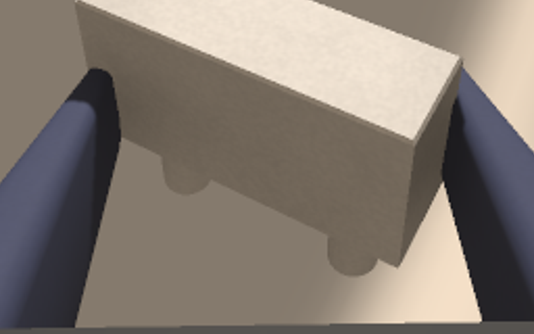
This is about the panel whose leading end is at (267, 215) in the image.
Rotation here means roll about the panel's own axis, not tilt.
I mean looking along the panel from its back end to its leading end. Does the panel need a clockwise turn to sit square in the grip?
No

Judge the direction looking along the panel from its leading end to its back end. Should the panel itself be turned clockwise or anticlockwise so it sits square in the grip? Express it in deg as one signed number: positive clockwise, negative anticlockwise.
29.8

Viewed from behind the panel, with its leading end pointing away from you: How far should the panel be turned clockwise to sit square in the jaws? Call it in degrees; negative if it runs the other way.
-29.8
